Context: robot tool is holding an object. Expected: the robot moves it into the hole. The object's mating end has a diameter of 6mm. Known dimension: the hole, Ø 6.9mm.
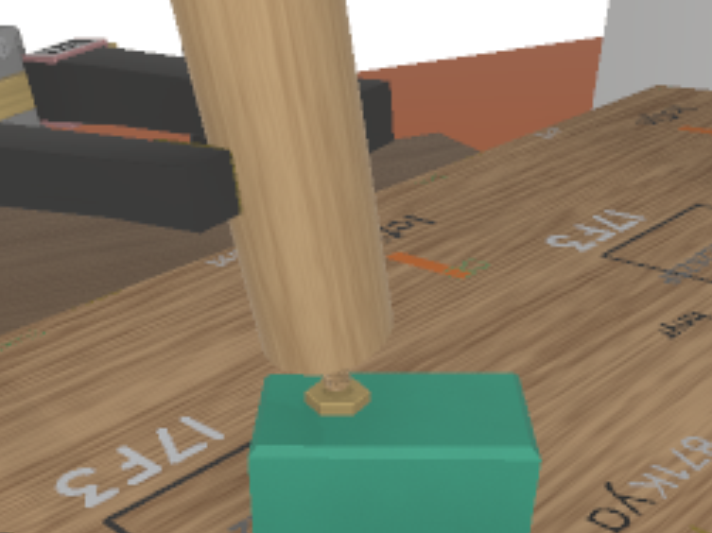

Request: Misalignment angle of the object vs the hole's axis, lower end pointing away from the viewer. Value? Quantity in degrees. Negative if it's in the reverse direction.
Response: +15

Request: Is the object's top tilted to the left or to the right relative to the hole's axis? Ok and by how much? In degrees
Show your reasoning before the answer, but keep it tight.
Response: Lower end at [337, 382]
50 mm back along its center line: [293, 172]
If it were straight, that would be at [337, 137]
The difference has a component of 42.1 px to the left
At about 5.64 px/mm, that's 42.1 / 5.64 = 7.5 mm
Its top leans asin(7.5 / 50) = 9° that way, so its lower end points to the right
Answer: left, 9 deg

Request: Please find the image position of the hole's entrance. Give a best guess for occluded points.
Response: [337, 390]

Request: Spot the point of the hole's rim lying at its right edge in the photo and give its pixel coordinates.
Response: [353, 390]

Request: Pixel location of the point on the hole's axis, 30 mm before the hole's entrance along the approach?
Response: [337, 257]

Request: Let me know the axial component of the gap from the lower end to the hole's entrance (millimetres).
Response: 3.5 mm

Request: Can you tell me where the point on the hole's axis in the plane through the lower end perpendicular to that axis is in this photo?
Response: [337, 376]

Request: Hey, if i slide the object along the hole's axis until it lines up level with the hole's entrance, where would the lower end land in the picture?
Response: [337, 397]
